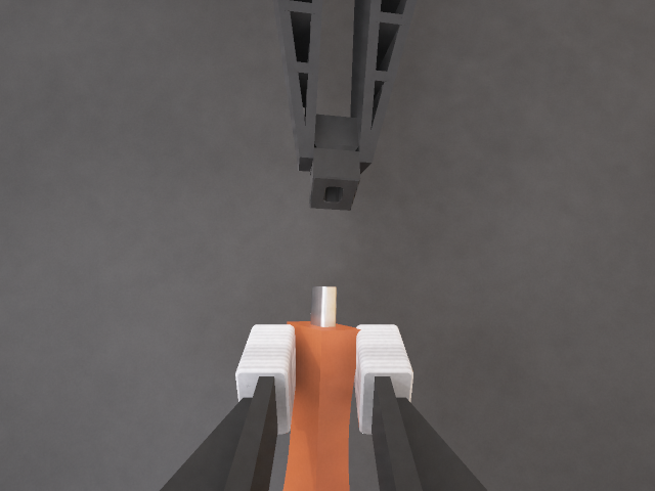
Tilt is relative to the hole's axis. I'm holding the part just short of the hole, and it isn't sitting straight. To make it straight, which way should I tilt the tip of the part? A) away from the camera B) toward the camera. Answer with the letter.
A
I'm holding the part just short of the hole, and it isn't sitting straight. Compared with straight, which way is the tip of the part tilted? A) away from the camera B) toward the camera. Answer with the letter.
B
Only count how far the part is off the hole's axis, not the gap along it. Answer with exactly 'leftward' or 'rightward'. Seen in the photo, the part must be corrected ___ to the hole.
rightward
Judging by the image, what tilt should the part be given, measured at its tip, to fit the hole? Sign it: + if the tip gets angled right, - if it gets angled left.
-2°
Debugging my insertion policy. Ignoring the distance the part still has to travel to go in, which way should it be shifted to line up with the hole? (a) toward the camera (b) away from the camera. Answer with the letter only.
b
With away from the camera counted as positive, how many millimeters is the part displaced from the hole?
-2.0 mm
